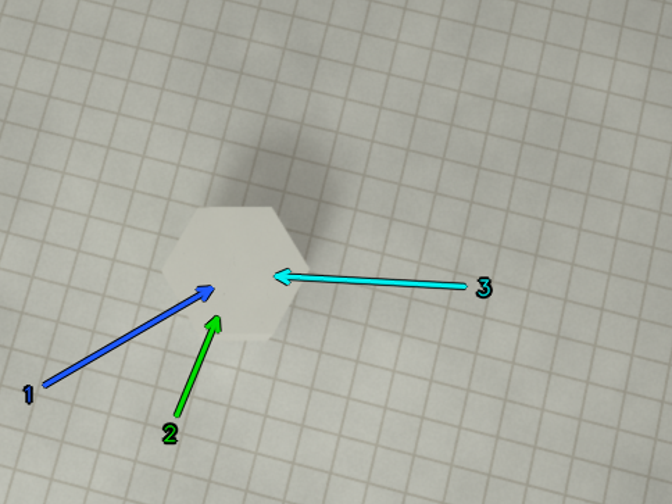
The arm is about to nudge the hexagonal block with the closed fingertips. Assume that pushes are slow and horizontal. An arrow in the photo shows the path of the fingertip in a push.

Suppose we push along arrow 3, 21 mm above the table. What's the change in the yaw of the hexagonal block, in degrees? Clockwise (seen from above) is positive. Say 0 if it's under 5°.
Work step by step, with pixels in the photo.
The push goes from (464, 286) to (277, 276).
In the photo, it goes mostly left.
The center of mass is at (235, 278). Projected to the push's height, it's at (235, 273).
The push's line passes through the center of mass.
Pushing left, through the center of mass, slides it with almost no turn.
Answer: 0
